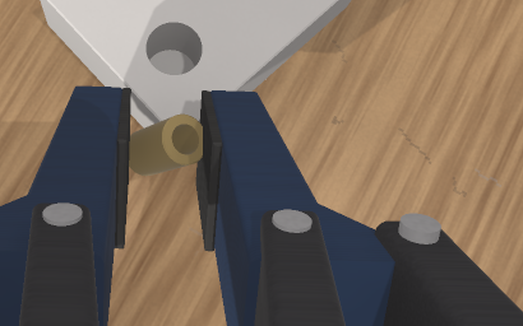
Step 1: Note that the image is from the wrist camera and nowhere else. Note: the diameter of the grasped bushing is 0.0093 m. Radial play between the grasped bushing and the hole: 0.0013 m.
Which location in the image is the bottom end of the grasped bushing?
(145, 152)
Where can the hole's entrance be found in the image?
(174, 48)
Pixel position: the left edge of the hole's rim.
(146, 45)
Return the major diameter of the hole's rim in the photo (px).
56 px
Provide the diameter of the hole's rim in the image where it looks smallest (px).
53 px
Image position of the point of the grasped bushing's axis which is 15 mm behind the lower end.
(182, 140)
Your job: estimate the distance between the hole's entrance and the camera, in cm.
15.1 cm
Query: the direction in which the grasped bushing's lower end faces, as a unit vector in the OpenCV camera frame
[-0.45, 0.19, 0.87]
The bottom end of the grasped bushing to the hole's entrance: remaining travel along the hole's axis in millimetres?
3.1 mm
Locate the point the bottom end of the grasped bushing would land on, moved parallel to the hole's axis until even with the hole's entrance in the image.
(145, 156)
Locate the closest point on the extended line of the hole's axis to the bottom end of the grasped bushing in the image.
(174, 43)
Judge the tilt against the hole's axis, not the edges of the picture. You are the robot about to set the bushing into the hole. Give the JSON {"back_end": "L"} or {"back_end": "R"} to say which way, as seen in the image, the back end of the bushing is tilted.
{"back_end": "R"}
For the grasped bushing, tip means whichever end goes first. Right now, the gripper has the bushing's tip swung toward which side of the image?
Left
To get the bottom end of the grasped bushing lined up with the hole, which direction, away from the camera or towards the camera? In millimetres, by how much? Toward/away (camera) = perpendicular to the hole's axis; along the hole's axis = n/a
Away, 23.8 mm
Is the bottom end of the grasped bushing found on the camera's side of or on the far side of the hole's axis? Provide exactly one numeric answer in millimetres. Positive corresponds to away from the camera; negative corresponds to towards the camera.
-23.8
